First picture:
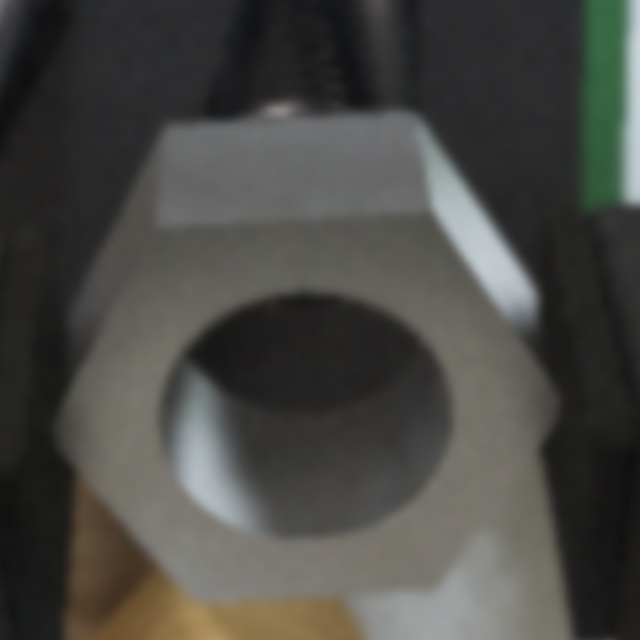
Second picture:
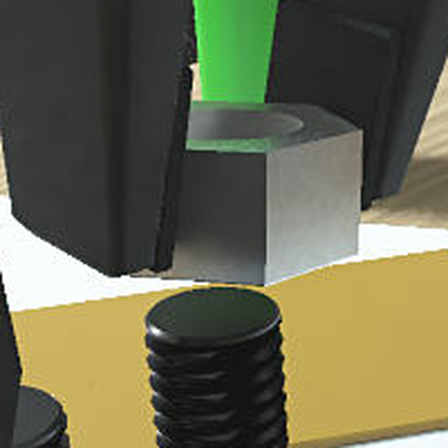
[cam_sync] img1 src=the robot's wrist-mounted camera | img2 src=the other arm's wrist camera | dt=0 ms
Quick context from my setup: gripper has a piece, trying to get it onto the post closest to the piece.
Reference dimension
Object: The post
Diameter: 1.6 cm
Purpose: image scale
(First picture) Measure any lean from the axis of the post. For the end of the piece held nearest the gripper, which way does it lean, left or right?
right

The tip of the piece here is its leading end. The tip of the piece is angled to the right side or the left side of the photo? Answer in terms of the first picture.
It is angled to the left side.

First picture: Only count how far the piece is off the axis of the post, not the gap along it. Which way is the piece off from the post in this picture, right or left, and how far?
Right, 1.0 mm

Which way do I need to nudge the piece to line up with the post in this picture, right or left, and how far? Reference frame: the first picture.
Left, 1.0 mm

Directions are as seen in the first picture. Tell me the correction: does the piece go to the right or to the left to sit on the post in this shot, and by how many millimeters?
To the left, 1.0 millimeters

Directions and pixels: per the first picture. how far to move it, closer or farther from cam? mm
closer, 2.2 mm

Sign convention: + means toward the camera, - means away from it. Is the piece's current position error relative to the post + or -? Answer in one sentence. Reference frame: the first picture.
The error is -.

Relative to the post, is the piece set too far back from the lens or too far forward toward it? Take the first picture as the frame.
Too far back from the lens, 2.2 mm.
